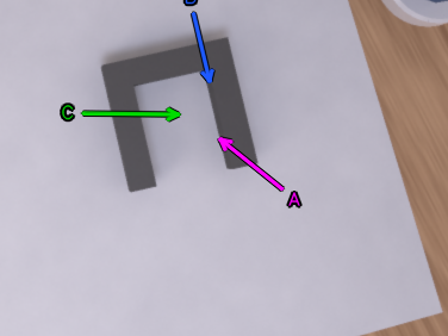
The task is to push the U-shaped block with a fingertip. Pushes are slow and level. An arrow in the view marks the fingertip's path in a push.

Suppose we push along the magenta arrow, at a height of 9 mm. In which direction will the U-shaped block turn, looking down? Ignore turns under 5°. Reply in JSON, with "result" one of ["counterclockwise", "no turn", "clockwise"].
{"result": "no turn"}
